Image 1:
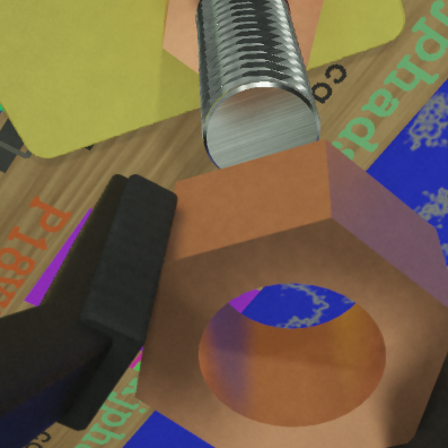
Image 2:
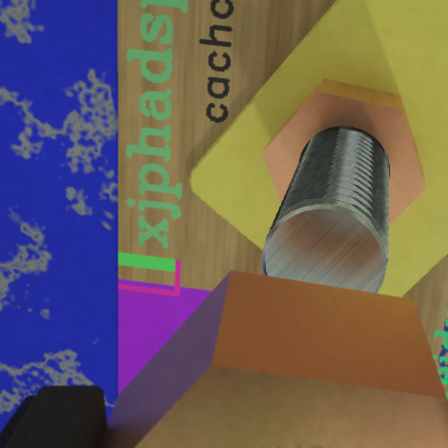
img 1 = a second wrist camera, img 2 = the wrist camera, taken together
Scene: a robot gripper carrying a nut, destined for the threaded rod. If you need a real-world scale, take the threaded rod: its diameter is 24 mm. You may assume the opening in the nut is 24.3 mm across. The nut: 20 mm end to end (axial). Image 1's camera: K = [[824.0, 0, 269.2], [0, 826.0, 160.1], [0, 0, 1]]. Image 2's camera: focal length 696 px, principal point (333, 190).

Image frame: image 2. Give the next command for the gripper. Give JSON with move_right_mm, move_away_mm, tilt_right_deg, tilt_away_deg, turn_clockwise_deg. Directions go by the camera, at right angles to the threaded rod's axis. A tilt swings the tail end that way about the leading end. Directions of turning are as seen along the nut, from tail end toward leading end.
{"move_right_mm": -0.5, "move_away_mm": -2.2, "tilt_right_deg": -7, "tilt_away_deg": 2, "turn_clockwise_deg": 0}
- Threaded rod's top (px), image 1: (262, 136)
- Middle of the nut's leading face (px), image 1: (291, 265)
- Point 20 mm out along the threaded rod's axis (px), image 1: (271, 194)
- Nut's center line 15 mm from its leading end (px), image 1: (292, 331)
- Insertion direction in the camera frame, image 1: [-0.09, -0.53, 0.84]
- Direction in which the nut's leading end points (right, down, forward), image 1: [0.02, -0.48, 0.88]
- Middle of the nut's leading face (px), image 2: (294, 417)
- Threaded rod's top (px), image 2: (323, 264)
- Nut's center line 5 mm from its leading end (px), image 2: (294, 443)
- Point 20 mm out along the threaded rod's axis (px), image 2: (312, 317)
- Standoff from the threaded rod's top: 41.9 mm
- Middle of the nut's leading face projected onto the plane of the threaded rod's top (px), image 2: (324, 275)
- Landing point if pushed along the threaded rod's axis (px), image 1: (267, 127)
